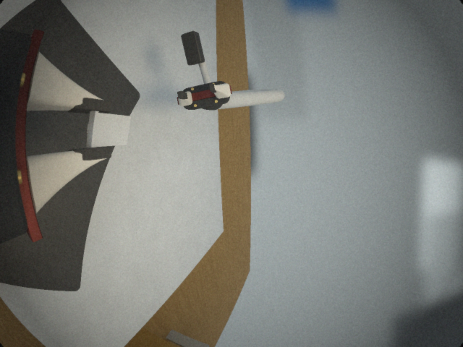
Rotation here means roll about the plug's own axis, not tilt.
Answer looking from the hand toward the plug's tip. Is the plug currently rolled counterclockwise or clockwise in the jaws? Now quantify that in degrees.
clockwise, 14°

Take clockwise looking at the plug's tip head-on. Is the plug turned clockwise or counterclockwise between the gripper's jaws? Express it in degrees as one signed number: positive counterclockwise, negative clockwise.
+14

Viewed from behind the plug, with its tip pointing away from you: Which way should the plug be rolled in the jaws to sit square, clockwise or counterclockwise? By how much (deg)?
counterclockwise, 14°

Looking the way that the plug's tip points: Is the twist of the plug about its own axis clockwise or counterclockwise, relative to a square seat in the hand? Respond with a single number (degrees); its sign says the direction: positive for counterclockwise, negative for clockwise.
-14
